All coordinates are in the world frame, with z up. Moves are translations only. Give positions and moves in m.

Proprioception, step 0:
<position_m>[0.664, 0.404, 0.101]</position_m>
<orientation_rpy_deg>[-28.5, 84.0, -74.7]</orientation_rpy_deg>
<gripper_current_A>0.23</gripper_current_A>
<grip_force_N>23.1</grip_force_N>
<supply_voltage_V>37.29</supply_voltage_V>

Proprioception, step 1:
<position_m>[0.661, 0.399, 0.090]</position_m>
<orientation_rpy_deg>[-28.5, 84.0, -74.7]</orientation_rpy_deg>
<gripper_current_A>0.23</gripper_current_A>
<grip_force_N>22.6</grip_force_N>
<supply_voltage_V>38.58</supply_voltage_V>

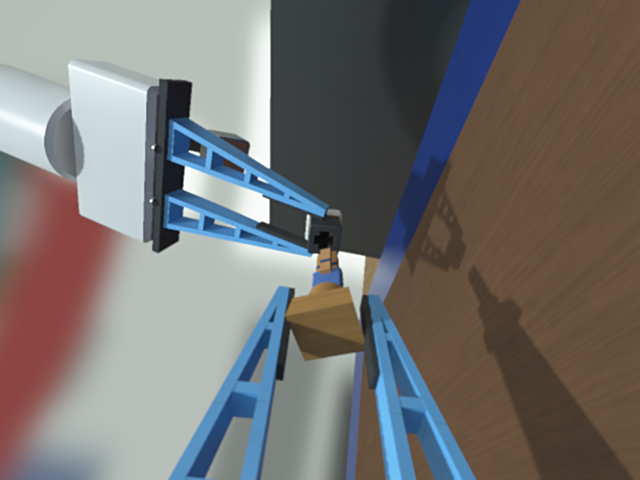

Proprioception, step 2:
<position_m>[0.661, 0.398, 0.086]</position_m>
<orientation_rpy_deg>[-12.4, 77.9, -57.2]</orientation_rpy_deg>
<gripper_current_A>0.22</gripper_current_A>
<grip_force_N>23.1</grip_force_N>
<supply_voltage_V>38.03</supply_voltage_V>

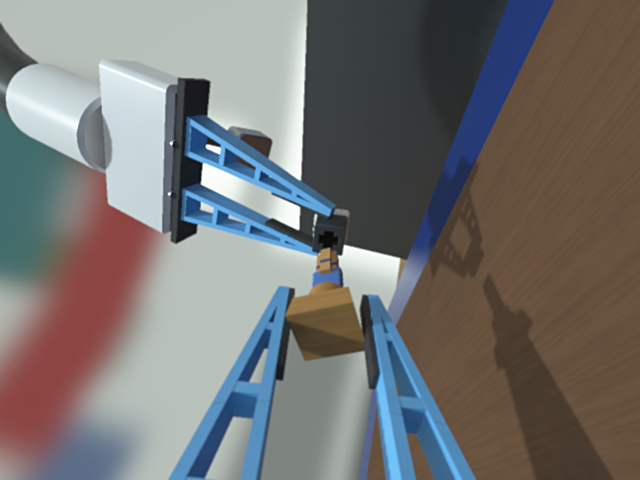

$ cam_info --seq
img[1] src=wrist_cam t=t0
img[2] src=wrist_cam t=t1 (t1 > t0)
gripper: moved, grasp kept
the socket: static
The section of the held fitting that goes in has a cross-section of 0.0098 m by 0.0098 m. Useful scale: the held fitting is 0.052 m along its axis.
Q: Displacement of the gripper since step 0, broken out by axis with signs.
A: [-0.003, -0.006, -0.015]

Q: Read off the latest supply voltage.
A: 38.03 V
